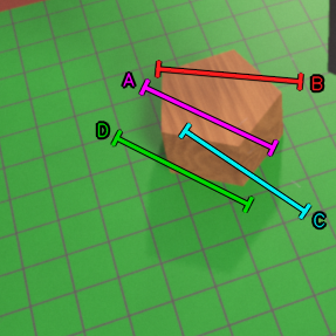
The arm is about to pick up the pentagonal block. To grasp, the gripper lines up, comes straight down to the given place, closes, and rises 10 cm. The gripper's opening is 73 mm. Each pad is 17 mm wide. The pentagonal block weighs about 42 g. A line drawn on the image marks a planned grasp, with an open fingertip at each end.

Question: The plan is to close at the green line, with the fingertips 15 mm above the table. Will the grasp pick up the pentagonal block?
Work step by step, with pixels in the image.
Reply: Open fingertips: [116, 138] and [248, 204]
Way in: clear.
The fingers overlap it by 17 mm from their tips.
They only catch its edge, so the first finger pushes it aside.
Answer: No
